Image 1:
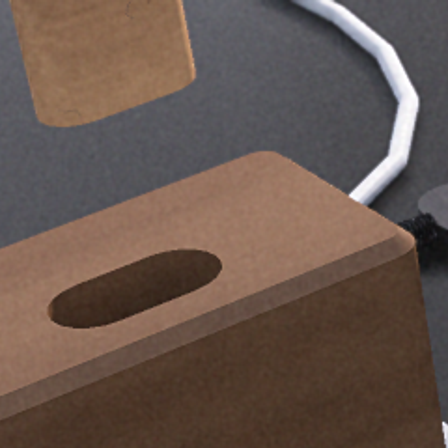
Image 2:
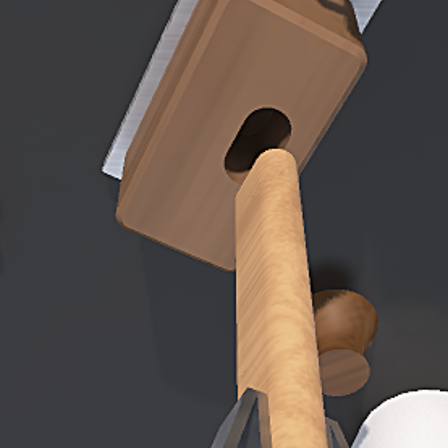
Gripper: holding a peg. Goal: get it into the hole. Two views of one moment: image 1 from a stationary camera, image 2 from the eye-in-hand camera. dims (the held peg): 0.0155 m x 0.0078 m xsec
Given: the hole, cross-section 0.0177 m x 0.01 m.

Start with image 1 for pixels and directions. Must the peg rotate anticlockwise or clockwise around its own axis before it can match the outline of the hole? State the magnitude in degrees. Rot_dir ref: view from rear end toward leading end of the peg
0.0°
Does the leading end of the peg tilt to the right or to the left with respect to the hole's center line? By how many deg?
0.0°
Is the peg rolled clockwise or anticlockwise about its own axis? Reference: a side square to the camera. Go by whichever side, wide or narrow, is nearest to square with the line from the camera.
Anticlockwise
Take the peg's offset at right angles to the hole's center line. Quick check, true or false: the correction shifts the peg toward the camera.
True
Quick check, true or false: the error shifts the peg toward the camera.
False
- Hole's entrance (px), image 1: (135, 287)
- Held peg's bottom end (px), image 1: (116, 94)
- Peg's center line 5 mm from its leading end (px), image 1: (105, 43)
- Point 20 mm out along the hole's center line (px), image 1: (92, 95)
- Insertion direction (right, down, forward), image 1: [0.15, 0.84, 0.53]
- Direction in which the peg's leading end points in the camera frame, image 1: [0.15, 0.84, 0.53]
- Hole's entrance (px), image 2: (257, 147)
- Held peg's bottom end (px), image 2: (265, 185)
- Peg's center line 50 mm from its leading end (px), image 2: (275, 354)
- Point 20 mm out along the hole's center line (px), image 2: (259, 197)
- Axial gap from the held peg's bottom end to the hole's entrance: 19.2 mm
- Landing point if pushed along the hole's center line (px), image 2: (262, 137)
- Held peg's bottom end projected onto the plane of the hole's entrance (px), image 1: (156, 278)
